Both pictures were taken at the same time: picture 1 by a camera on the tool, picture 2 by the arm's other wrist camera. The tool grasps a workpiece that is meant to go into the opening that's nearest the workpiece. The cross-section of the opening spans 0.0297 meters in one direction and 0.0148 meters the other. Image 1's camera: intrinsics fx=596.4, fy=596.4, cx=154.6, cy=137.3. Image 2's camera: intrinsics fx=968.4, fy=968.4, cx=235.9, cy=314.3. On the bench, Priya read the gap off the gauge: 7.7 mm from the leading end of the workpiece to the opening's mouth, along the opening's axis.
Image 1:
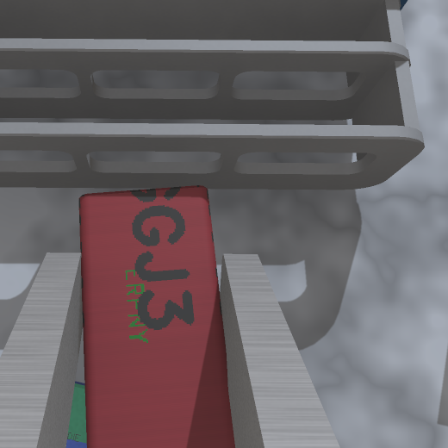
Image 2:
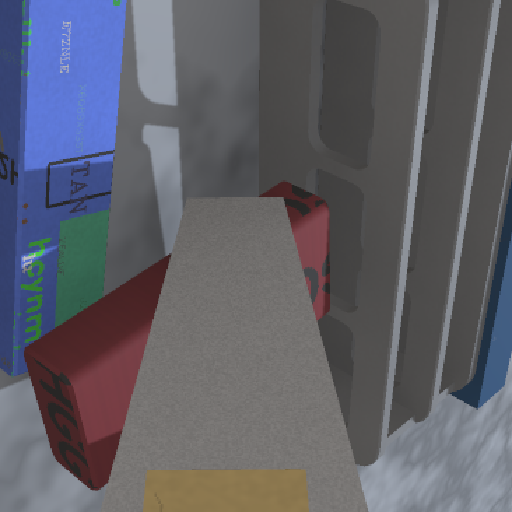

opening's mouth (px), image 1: [155, 162]
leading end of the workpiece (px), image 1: [143, 196]
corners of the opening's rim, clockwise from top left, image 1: [84, 150], [226, 151], [218, 173], [91, 172]
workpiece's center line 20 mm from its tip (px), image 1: [150, 291]
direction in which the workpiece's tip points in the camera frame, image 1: [-0.08, -0.93, 0.36]
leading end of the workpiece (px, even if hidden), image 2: [306, 247]
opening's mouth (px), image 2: [332, 242]
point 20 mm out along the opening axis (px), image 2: [262, 285]
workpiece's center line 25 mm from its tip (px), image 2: [213, 314]
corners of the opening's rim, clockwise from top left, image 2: [306, 163], [368, 190], [357, 318], [302, 288]
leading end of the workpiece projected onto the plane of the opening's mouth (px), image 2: [333, 231]
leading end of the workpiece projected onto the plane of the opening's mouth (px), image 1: [143, 162]

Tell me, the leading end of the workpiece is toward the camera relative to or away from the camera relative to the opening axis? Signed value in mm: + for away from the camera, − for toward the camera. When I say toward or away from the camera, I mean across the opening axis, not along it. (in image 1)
+0.1

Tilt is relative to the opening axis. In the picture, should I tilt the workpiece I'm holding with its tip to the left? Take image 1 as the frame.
No

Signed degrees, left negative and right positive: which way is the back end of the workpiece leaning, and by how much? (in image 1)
+4.8°
